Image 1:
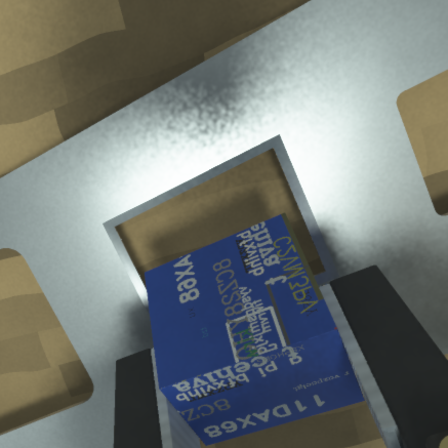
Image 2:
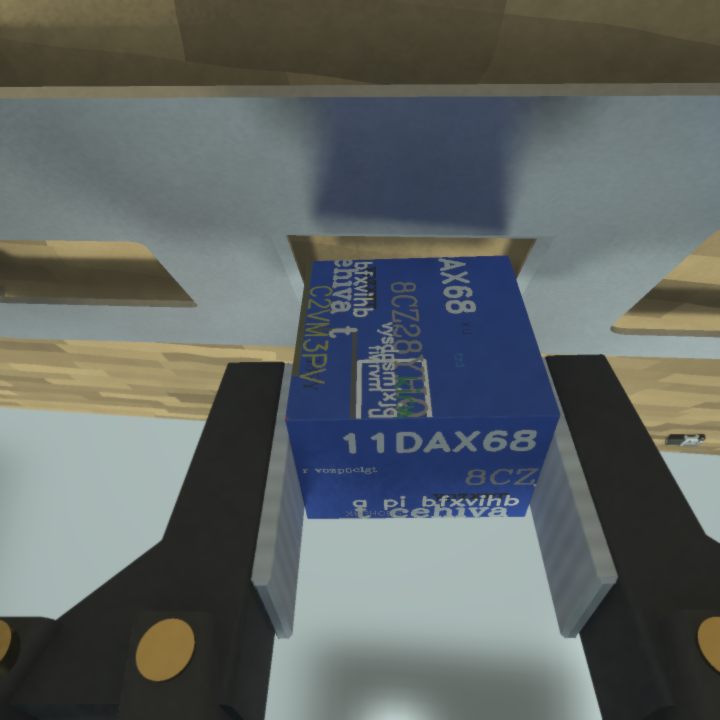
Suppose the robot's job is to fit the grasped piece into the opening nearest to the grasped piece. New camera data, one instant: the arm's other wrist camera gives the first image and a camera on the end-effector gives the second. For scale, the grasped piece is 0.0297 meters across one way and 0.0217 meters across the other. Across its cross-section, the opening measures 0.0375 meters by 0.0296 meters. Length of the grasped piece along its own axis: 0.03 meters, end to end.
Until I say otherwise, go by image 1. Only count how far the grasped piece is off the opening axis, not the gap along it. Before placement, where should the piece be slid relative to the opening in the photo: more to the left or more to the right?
It should be slid more to the left.
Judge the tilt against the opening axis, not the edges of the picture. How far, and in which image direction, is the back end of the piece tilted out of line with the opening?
10° to the right
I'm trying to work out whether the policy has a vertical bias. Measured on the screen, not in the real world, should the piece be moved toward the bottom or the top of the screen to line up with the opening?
Top
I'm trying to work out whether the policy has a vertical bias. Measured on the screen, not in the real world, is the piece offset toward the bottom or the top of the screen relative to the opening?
Bottom
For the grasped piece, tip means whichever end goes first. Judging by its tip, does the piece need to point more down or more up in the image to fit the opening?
down
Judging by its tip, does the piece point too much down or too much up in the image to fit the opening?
up
